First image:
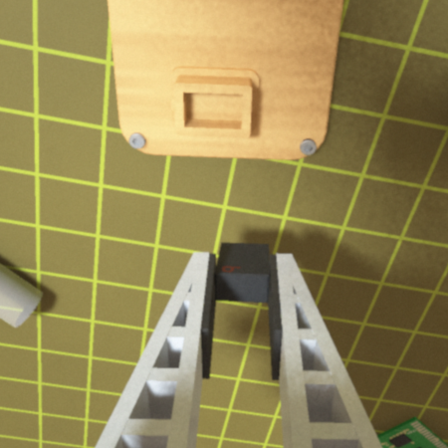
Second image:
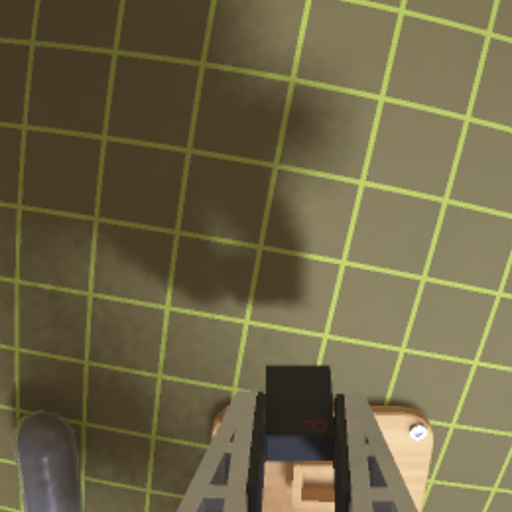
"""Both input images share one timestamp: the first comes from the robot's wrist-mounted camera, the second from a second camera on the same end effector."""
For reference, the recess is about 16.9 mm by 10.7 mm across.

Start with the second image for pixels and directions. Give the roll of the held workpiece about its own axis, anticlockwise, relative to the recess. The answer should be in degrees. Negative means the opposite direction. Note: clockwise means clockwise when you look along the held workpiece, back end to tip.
1
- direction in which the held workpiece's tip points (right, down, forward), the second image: [-0.02, -0.65, 0.76]
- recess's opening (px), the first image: (212,111)
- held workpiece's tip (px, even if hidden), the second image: (297,377)
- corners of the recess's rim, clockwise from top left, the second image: (302,472), (362,474), (359,502), (301,501)
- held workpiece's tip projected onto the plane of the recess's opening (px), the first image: (245,235)
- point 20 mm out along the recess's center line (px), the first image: (208,140)
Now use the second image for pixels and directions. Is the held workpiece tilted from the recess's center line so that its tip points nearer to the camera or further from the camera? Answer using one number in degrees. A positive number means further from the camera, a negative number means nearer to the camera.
-13
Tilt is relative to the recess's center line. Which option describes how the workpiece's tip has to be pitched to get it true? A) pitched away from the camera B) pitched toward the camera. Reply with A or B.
A
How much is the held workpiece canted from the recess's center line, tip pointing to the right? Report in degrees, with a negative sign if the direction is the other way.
-1
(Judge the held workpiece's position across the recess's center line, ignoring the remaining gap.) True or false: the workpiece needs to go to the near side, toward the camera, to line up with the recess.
False
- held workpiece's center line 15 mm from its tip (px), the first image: (242,276)
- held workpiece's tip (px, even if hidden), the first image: (244,255)
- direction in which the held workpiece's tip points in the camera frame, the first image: [0.05, -0.32, 0.95]
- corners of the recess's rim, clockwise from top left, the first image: (183,92), (242,94), (241,129), (184,127)
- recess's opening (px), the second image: (331,487)
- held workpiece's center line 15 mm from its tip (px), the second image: (299,423)
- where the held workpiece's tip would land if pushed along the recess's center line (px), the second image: (298,354)
